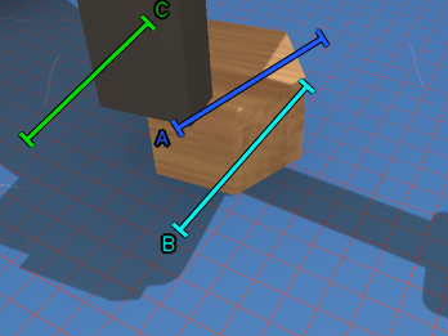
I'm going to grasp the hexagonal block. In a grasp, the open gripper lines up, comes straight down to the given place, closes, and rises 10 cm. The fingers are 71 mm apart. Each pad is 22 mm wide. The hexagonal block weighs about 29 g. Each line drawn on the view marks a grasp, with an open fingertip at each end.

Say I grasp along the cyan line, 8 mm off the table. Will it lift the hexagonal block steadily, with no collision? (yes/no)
yes
